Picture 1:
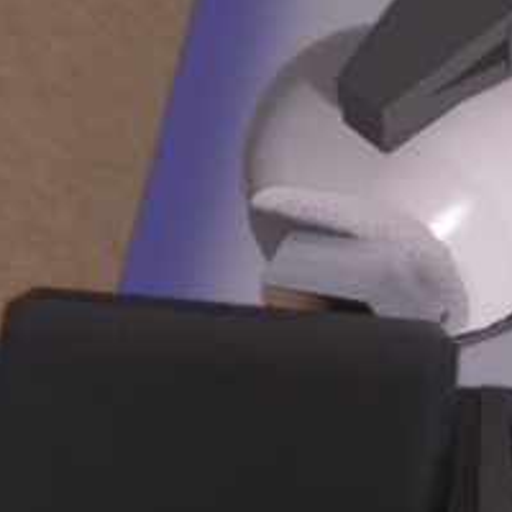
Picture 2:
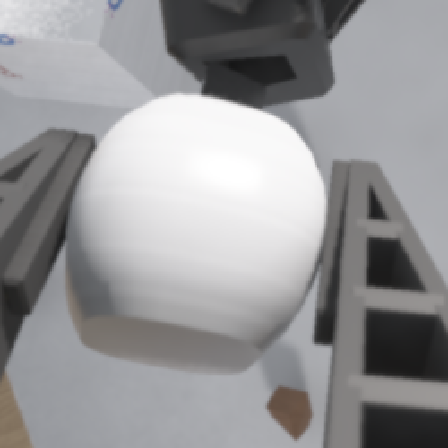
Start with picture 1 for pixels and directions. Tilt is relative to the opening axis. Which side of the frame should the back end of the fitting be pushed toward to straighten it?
Left

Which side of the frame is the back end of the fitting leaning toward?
Right

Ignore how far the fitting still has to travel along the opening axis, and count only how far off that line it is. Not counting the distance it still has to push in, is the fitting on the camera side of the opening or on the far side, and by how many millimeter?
On the far side, 3.9 mm.

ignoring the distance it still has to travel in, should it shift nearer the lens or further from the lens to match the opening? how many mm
nearer the lens, 3.9 mm

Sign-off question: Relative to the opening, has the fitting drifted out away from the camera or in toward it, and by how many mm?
Out away from the camera, 3.9 mm

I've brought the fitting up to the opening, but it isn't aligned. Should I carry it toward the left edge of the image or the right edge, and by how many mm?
The left edge, 2.4 mm

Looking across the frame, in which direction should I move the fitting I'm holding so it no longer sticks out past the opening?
To the left.

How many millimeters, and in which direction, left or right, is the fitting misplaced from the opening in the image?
2.4 mm, right

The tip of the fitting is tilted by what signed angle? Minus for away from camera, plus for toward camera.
+14°

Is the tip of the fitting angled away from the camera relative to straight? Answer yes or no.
no

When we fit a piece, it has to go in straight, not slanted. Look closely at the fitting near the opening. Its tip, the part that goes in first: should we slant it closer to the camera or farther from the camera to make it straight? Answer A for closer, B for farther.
B
